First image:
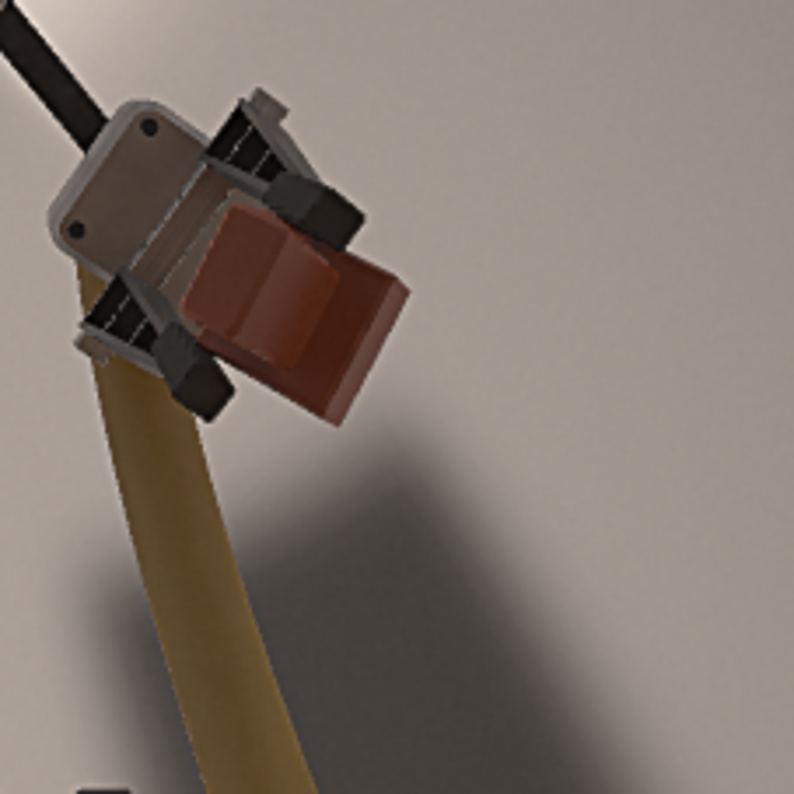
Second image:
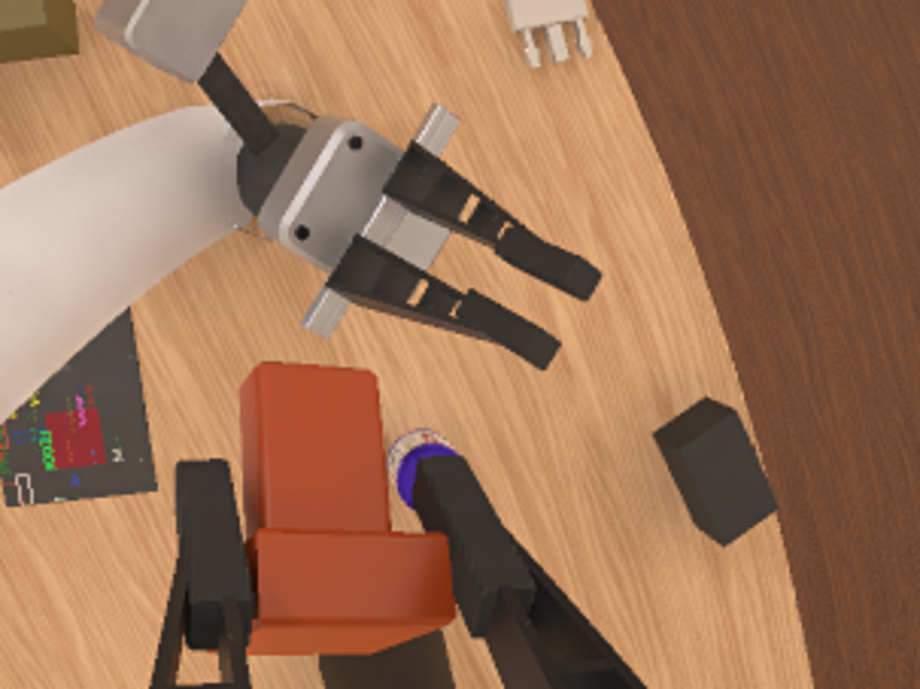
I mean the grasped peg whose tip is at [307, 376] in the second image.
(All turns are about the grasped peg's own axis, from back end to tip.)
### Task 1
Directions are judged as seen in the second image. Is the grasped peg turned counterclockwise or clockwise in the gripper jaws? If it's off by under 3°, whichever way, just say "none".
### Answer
clockwise
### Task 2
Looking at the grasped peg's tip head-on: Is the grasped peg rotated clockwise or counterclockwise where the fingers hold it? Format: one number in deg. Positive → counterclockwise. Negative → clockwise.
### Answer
10
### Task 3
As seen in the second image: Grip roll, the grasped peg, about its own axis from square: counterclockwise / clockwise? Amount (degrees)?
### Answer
clockwise, 10°
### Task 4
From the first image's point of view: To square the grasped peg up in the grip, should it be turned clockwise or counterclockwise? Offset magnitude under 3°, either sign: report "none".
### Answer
clockwise
